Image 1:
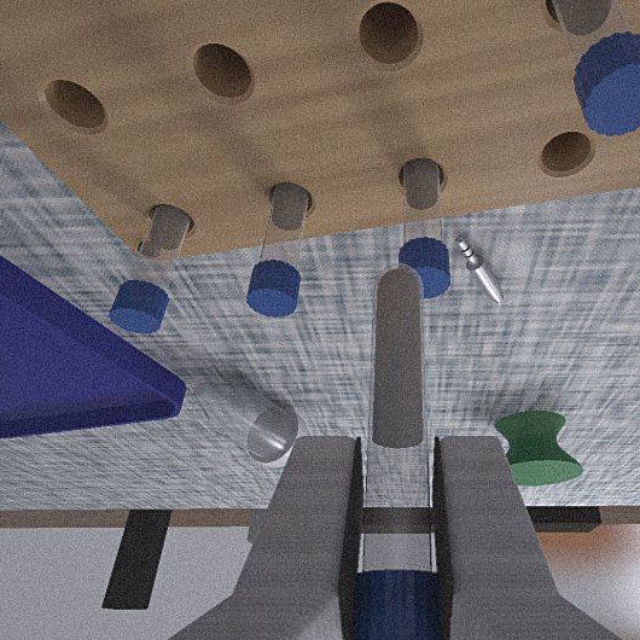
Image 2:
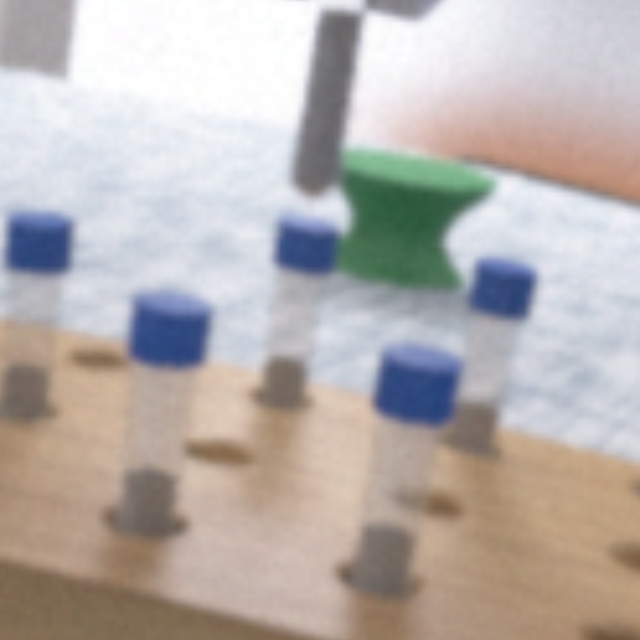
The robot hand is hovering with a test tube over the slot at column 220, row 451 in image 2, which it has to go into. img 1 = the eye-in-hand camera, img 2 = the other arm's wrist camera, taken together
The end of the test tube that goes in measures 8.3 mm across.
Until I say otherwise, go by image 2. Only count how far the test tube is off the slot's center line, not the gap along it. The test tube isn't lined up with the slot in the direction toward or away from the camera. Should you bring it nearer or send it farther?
Nearer
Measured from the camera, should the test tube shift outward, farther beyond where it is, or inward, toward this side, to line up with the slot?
Inward
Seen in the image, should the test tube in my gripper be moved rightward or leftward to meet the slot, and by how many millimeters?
Leftward, 7.6 mm
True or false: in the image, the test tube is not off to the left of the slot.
True
